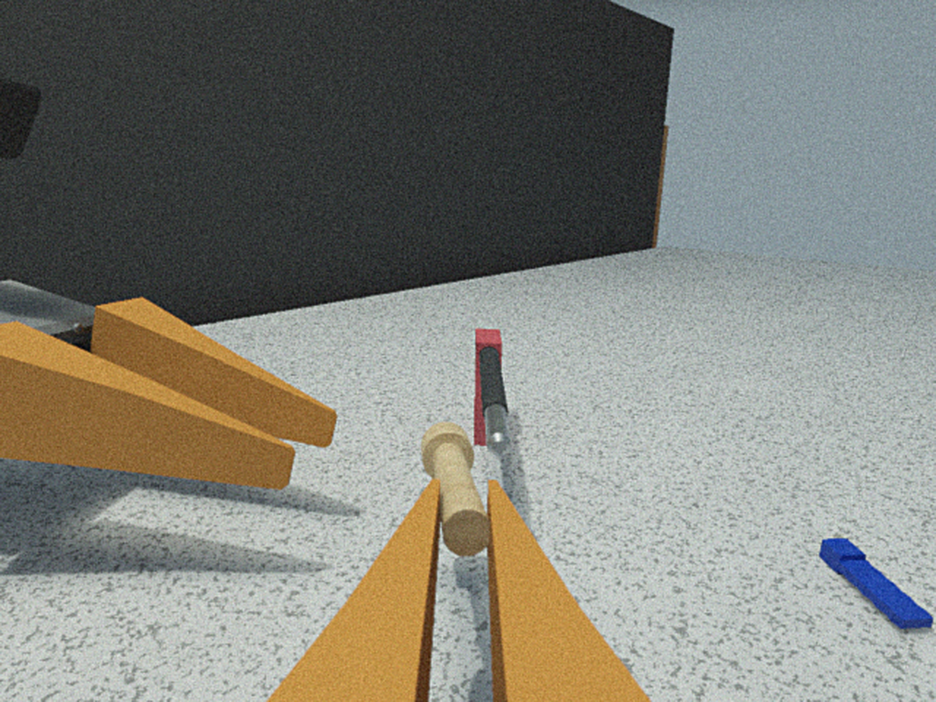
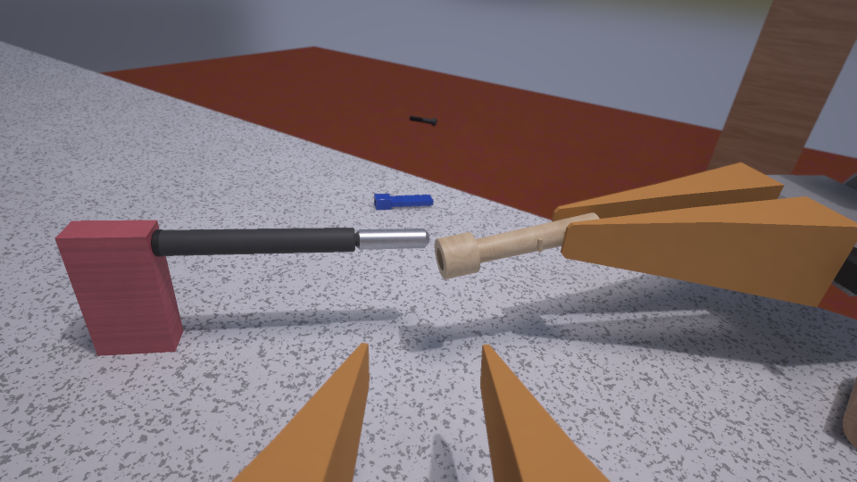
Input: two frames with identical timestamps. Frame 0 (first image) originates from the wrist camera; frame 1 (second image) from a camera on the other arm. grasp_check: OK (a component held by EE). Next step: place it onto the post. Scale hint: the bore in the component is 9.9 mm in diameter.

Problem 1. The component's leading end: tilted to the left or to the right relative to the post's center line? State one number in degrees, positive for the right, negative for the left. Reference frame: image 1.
-6.5

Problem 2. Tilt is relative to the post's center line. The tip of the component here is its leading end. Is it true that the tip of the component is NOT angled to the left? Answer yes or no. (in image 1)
no

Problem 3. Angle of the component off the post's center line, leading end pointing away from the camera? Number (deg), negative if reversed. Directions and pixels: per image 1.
8.4

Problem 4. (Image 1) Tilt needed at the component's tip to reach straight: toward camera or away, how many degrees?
Toward, 8.4°

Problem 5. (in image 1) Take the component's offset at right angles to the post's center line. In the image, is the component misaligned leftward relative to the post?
Yes

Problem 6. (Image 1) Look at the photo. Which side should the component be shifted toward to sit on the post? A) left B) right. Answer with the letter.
B

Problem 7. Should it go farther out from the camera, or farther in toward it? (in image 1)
Farther out from the camera, 1.7 mm.

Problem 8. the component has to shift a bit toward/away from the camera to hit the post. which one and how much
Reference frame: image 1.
away, 1.7 mm
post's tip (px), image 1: (499, 447)
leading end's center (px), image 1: (445, 445)
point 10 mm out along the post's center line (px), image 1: (500, 459)
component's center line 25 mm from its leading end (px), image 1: (450, 467)
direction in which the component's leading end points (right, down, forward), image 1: [-0.11, -0.14, 0.98]
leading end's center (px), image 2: (440, 259)
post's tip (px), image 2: (428, 238)
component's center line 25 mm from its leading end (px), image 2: (494, 247)
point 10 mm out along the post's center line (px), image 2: (449, 237)
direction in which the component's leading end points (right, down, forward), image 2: [-0.96, 0.20, -0.19]
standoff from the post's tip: 1.7 mm
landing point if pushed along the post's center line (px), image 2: (436, 259)
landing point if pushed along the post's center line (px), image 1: (445, 443)
